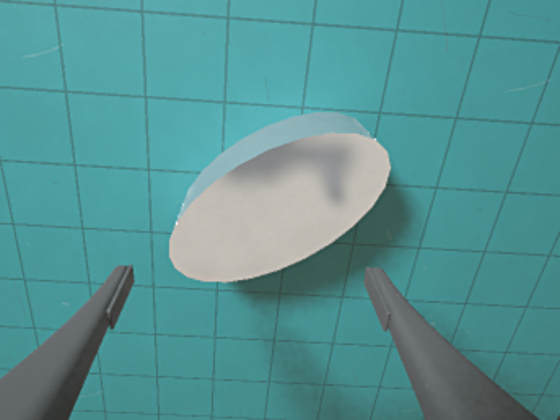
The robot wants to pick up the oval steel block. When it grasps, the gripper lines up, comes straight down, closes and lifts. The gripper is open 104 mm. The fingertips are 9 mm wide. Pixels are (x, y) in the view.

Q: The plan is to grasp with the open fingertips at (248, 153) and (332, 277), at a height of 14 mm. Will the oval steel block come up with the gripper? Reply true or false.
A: false
